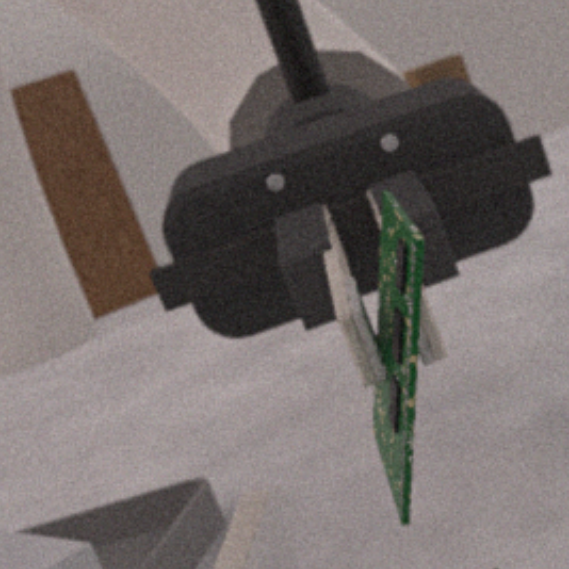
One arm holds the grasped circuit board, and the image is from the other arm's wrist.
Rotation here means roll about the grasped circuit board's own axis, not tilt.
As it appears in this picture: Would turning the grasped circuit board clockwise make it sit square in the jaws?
No
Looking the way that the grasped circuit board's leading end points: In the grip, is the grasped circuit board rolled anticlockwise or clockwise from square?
Anticlockwise
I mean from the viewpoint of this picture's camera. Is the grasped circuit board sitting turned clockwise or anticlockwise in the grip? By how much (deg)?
Clockwise, 22°
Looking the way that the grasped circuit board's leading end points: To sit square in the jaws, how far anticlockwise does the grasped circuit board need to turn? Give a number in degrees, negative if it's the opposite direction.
-22
